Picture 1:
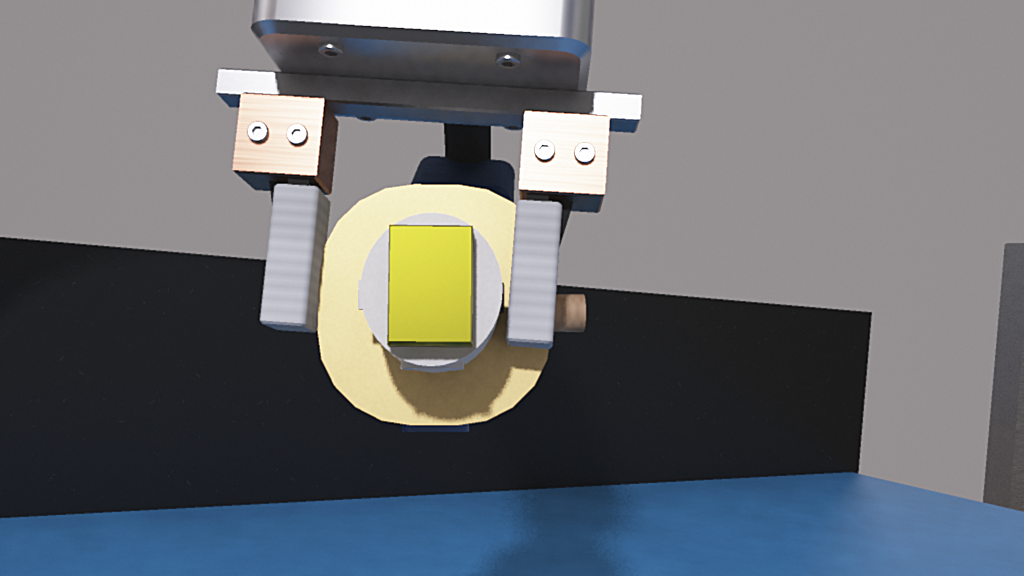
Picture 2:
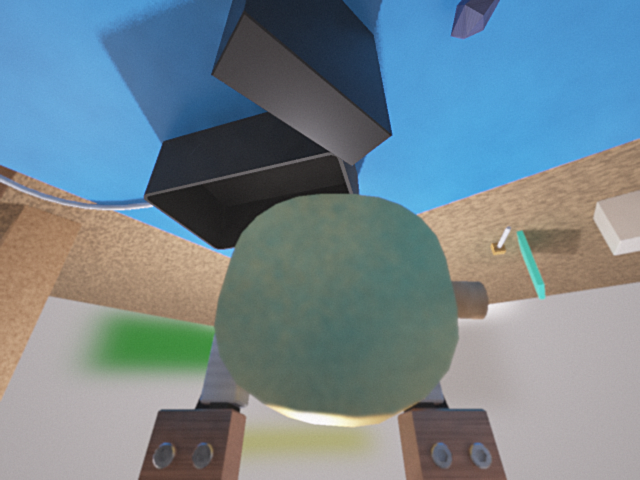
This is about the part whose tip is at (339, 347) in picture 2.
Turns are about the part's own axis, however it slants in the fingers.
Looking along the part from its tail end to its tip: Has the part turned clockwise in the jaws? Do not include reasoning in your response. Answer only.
yes

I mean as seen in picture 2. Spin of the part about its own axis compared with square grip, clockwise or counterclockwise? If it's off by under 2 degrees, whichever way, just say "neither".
clockwise

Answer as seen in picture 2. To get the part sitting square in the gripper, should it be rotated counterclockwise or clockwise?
counterclockwise

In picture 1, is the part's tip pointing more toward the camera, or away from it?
toward
